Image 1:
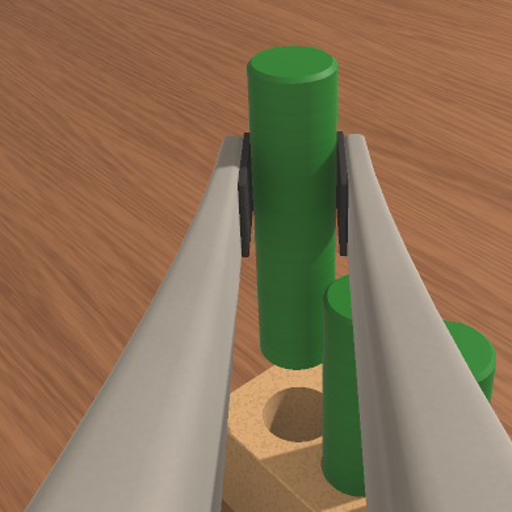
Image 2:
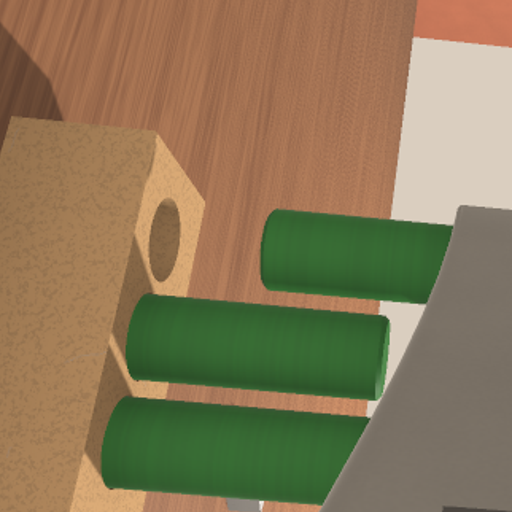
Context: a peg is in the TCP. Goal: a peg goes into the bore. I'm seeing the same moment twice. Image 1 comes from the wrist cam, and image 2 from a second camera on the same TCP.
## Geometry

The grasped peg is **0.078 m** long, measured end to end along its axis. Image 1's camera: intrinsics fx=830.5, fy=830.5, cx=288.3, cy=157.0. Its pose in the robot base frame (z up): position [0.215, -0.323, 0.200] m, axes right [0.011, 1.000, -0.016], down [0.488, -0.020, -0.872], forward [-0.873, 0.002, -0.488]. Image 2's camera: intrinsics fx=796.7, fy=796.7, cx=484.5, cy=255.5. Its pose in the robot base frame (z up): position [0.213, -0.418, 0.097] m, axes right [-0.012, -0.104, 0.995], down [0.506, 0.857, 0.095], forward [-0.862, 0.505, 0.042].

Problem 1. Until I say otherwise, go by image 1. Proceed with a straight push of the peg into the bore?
Yes. It's lined up and straight, so guide it straight in.
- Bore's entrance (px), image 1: (298, 413)
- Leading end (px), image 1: (297, 346)
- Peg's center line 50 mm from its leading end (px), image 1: (294, 177)
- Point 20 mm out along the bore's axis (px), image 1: (297, 357)
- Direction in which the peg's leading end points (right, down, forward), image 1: [0.02, 0.87, 0.49]
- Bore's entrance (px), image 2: (165, 239)
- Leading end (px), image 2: (269, 249)
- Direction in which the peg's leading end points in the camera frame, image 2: [-0.99, -0.09, -0.04]
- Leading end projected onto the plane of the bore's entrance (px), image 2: (165, 239)
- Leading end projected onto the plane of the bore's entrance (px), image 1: (298, 413)
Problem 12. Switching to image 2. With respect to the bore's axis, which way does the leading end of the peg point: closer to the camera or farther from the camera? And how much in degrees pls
0°
